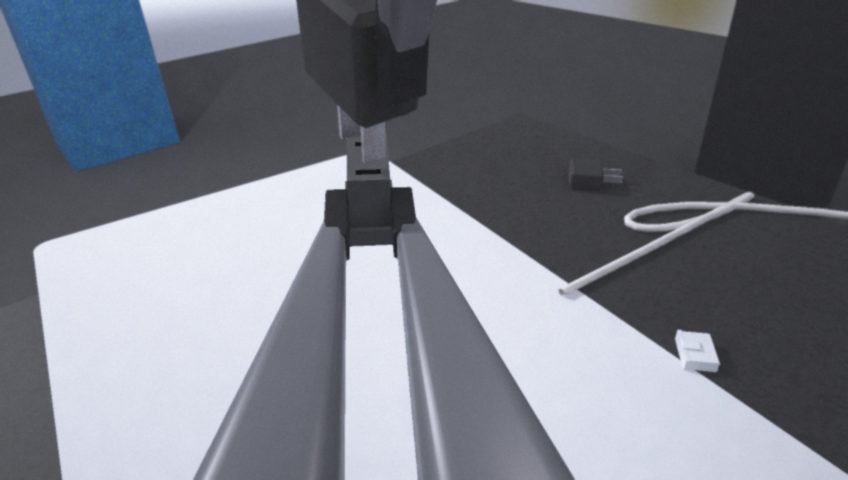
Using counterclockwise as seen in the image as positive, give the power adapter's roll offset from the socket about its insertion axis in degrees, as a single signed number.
28
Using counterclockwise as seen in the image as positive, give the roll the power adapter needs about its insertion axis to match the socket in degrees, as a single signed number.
-28
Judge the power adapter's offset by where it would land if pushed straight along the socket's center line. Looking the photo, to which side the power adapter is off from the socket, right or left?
Left
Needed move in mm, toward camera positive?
-1.1 mm
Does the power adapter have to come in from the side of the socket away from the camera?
No
